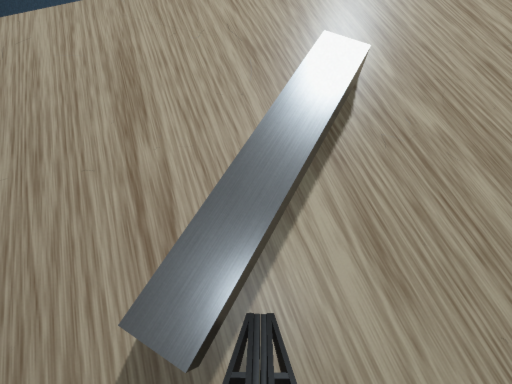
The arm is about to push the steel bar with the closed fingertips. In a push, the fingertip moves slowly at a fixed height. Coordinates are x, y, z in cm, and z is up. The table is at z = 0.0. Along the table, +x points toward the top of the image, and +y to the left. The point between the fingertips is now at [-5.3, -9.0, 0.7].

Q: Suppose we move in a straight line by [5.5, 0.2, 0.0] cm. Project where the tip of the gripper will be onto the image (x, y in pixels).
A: [256, 196]

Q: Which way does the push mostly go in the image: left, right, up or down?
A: up

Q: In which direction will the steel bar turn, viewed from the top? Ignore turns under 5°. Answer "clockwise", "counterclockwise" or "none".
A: clockwise
